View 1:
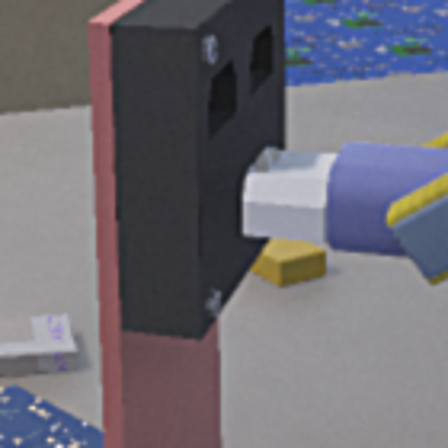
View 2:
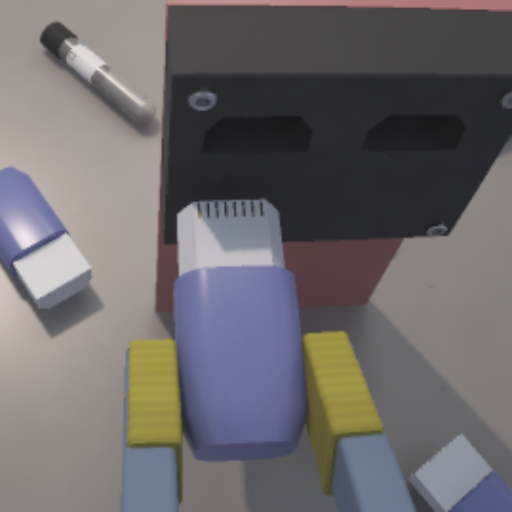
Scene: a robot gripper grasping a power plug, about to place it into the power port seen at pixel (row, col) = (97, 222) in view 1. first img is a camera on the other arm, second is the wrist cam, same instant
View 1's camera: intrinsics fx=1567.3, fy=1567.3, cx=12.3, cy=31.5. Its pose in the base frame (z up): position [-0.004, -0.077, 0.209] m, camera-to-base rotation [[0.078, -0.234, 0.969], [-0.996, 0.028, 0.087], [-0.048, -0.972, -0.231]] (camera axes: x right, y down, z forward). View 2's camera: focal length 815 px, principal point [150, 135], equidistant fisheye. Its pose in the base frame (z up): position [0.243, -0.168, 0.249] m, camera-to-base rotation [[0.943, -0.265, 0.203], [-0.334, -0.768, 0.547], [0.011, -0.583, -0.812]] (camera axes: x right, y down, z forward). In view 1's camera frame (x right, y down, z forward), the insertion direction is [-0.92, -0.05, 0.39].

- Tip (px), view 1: [256, 188]
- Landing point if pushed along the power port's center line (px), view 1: [217, 184]
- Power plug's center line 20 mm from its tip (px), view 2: [234, 304]
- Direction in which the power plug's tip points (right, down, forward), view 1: [-0.92, -0.05, 0.39]
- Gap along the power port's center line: 7.7 mm
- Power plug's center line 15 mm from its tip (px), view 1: [333, 194]
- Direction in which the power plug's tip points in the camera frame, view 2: [-0.02, -0.81, 0.58]
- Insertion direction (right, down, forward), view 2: [-0.02, -0.81, 0.58]
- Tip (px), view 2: [227, 214]
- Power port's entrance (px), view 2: [258, 135]
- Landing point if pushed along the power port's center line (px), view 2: [224, 181]
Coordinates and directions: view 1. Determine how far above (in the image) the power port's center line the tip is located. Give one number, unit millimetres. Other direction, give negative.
-17.2
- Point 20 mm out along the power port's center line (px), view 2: [269, 226]
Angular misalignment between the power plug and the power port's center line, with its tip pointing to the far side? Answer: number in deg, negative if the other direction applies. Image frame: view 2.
0.0
